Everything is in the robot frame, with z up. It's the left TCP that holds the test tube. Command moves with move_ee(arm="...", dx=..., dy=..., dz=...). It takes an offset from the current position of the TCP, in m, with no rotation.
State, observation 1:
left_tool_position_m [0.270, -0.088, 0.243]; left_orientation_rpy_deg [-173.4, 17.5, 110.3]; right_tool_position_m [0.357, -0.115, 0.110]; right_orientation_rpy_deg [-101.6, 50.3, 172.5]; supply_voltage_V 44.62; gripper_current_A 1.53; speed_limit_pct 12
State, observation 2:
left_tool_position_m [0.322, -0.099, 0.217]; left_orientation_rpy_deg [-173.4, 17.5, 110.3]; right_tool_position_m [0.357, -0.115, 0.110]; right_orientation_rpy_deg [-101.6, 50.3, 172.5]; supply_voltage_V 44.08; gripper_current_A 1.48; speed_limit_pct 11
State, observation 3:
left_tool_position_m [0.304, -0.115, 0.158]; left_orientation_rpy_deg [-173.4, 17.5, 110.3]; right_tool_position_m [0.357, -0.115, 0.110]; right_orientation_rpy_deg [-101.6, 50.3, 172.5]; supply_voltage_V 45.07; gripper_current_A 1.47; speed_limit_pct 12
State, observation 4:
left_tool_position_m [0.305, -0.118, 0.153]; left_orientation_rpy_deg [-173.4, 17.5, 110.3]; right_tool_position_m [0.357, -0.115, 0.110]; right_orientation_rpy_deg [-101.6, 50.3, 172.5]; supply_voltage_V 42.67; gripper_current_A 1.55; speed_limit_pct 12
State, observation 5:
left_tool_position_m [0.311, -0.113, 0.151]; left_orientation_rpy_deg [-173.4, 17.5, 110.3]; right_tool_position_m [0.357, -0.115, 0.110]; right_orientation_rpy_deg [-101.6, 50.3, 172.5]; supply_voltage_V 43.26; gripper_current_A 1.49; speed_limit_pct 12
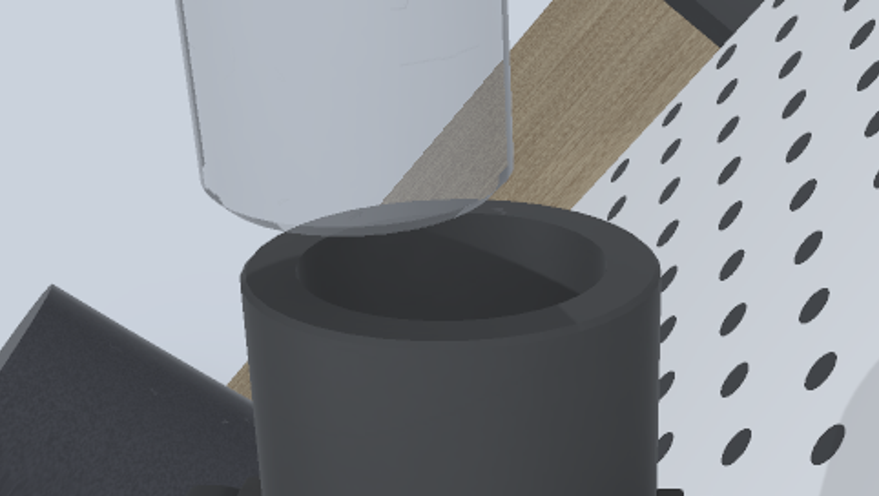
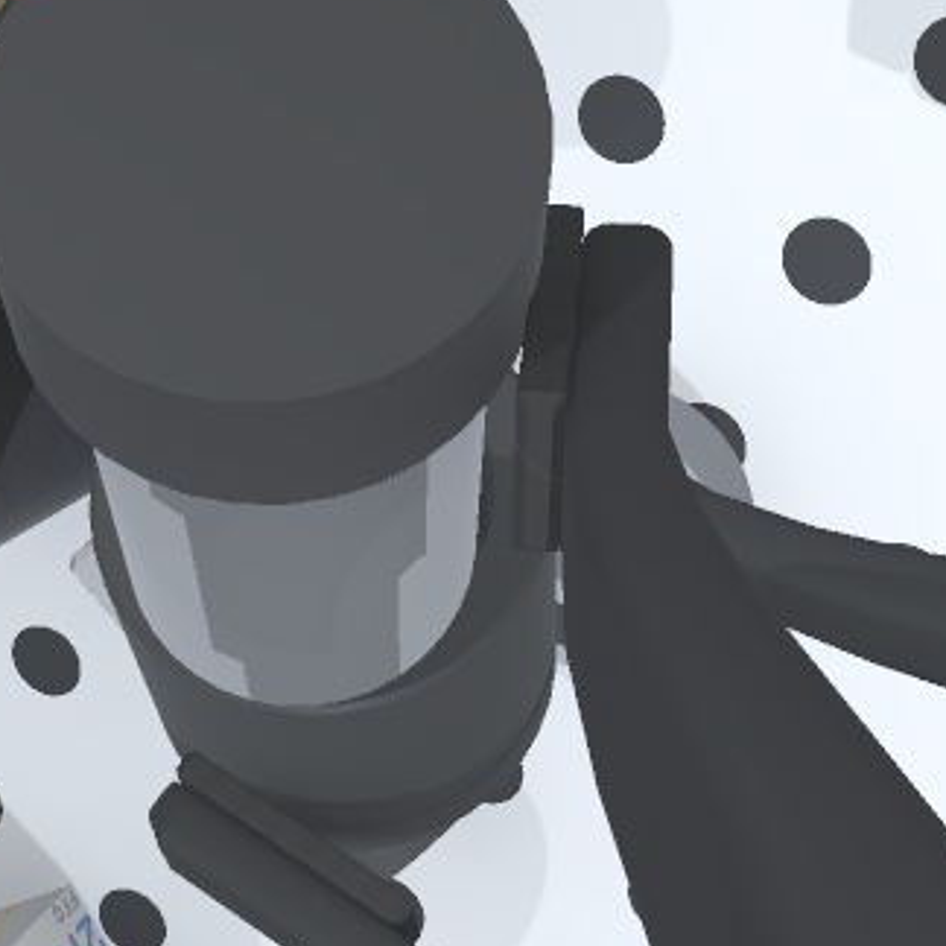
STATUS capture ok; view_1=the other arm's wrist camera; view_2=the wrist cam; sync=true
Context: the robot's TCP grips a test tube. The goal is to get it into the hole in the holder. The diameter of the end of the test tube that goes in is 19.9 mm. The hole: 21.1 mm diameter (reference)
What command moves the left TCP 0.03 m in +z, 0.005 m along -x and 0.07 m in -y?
move_ee(arm="left", dx=-0.005, dy=-0.070, dz=0.030)
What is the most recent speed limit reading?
12%
